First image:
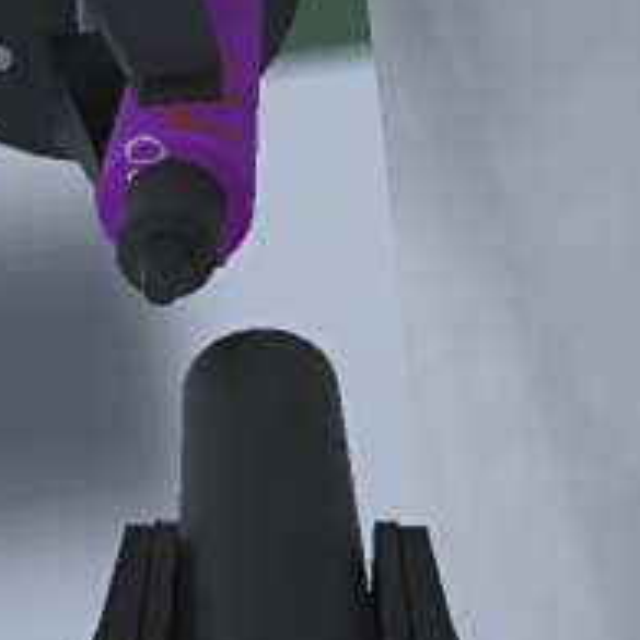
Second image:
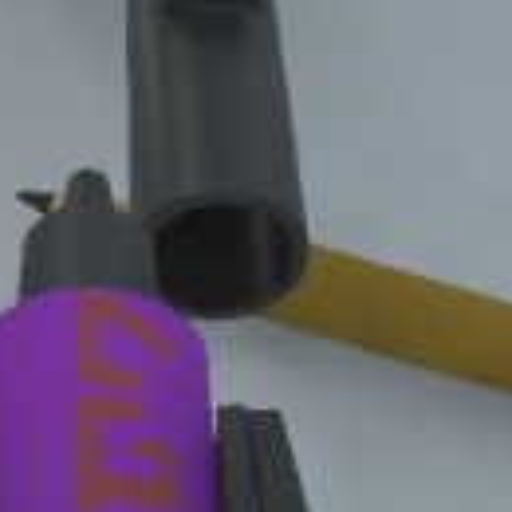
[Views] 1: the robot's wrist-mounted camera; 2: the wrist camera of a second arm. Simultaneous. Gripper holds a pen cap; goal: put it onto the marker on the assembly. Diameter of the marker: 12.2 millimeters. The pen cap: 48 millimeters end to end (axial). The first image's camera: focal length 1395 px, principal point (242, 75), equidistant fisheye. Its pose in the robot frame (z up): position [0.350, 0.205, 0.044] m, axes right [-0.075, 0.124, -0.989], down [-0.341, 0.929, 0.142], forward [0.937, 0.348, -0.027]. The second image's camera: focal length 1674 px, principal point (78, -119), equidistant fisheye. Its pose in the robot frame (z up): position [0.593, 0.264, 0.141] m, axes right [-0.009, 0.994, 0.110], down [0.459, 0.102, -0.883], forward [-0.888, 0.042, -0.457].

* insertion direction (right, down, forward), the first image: [0.02, -0.34, 0.94]
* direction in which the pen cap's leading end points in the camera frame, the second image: [-0.01, 0.50, -0.86]
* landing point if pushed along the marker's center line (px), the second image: (220, 263)
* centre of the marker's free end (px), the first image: (160, 290)
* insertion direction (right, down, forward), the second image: [0.00, 0.54, -0.84]
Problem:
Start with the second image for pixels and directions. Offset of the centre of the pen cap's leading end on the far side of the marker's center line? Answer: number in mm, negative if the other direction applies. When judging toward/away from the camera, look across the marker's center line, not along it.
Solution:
11
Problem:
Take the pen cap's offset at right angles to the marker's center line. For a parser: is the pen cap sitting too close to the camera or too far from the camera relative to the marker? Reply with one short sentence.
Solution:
It is too far from the camera.
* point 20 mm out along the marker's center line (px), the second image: (87, 42)
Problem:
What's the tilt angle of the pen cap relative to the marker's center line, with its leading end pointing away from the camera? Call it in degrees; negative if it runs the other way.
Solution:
-2.7
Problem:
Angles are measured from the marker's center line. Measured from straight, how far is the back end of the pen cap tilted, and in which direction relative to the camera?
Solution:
2.7°, away from the camera
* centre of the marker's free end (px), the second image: (87, 184)
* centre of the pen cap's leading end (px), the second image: (220, 259)
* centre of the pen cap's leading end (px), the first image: (260, 392)
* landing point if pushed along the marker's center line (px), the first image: (260, 390)
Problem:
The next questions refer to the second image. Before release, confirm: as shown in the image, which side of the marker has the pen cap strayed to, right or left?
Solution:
Right
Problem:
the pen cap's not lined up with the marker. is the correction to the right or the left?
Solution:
to the left
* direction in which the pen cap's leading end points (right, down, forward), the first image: [-0.02, -0.35, 0.94]
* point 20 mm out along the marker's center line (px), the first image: (144, 395)
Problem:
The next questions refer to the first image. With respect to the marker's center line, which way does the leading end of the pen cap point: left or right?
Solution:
left
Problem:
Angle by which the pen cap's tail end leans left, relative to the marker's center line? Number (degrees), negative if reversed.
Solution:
-2.7
